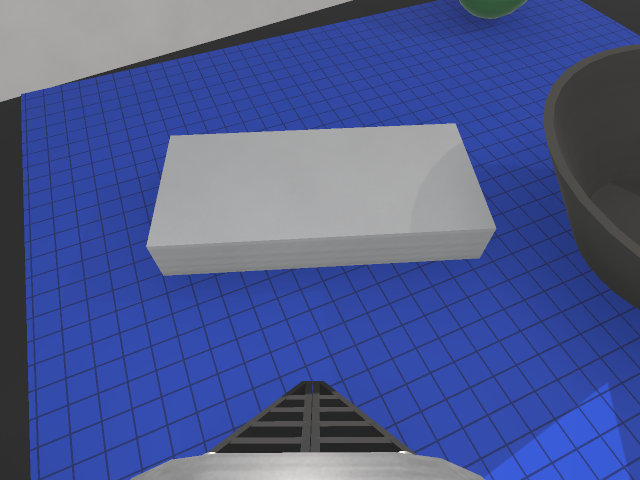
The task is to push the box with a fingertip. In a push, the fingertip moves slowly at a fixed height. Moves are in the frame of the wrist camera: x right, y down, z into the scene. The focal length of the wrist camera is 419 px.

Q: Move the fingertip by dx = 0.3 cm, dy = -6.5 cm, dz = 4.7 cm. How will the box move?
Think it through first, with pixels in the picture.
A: The push goes from (312, 386) to (320, 199).
In the picture, it goes mostly up.
The center of mass is at (318, 194).
The push's line passes through the center of mass.
Pushing up, through the center of mass, slides it with almost no turn.
Answer: It slides along with almost no turn.
